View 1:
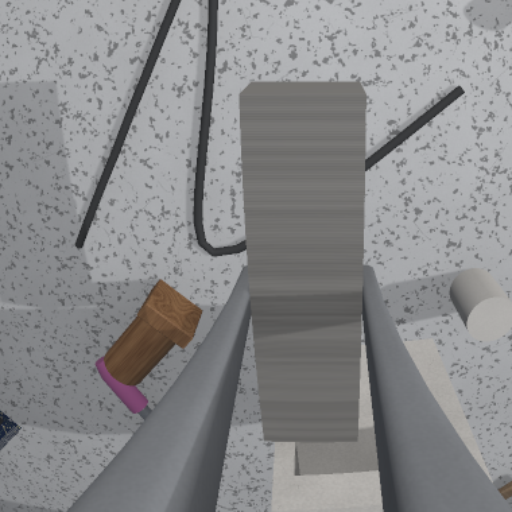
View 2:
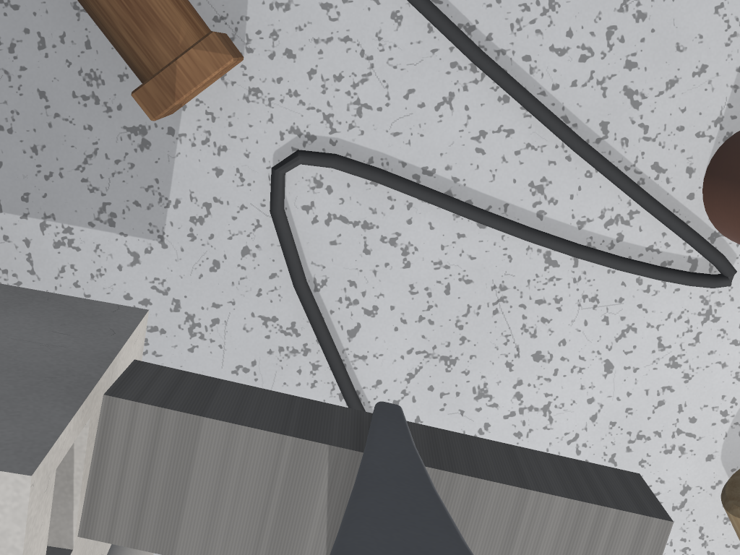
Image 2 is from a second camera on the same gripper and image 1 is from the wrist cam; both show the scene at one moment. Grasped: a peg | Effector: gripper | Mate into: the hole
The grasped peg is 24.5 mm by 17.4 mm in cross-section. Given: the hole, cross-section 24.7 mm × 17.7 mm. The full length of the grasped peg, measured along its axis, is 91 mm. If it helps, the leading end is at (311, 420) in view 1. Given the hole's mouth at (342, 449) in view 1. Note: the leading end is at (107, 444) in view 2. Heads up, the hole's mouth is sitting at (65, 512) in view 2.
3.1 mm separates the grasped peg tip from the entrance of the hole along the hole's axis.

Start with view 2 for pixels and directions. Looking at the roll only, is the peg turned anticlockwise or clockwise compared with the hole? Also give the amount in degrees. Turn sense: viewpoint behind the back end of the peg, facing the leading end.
clockwise, 2.0°
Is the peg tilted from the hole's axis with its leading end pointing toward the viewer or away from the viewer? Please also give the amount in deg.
away, 1.6°
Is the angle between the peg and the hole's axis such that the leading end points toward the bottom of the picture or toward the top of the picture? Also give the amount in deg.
up, 3.3°
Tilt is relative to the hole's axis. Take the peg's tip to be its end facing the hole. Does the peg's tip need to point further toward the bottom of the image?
Yes
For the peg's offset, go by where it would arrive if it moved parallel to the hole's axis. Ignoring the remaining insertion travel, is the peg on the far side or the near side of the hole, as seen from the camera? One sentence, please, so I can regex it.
It is on the far side.
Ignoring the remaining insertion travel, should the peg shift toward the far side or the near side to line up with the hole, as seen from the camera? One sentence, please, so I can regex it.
It should shift toward the near side.
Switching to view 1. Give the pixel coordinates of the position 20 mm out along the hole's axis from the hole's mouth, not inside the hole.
(339, 394)
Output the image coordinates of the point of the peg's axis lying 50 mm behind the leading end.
(306, 265)
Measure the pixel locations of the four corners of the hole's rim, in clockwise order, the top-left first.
(295, 430), (384, 424), (393, 468), (294, 475)
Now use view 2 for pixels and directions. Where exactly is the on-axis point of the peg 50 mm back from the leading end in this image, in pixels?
(400, 509)
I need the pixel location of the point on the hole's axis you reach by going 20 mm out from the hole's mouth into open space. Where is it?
(193, 532)
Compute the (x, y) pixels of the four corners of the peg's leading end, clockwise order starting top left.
(134, 359), (110, 486), (77, 536), (103, 394)
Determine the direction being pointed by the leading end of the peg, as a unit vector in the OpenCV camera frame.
[-0.97, -0.23, -0.05]
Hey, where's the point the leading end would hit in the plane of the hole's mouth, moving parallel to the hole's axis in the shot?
(88, 441)
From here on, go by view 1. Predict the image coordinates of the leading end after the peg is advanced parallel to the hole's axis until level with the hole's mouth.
(312, 428)
